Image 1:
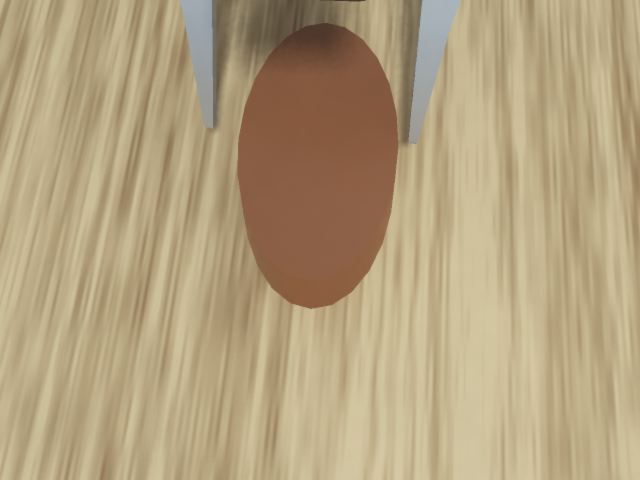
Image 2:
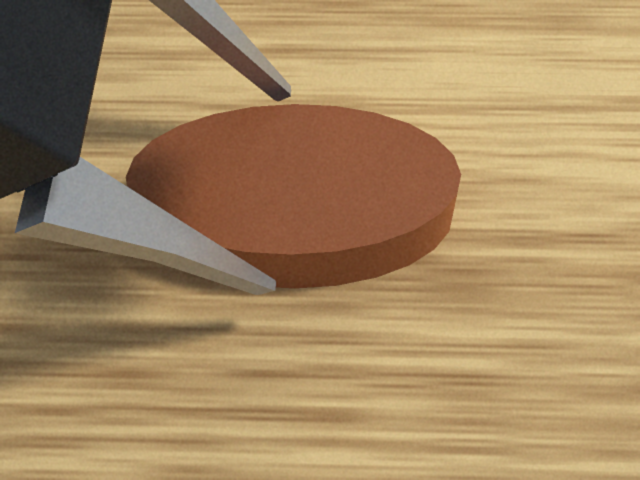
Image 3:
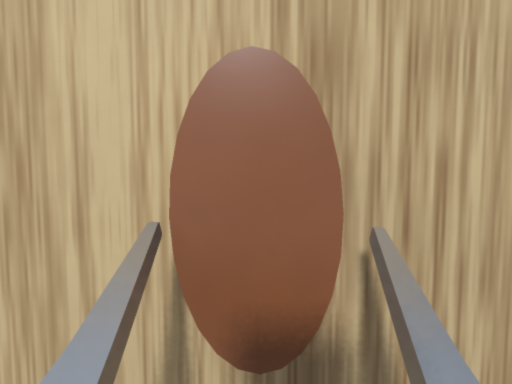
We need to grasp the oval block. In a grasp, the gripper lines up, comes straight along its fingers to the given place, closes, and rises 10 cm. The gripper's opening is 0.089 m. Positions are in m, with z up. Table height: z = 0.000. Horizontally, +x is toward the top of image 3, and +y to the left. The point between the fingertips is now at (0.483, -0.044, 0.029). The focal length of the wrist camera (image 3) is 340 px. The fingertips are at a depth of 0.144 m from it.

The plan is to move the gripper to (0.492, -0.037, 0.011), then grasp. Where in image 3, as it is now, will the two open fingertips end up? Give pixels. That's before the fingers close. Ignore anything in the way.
(158, 203) and (345, 207)

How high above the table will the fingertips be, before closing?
0.011 m

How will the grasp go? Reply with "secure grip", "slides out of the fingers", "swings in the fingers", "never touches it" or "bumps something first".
secure grip

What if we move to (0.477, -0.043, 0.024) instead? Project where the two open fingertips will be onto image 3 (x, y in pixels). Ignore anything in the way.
(162, 240) and (365, 245)
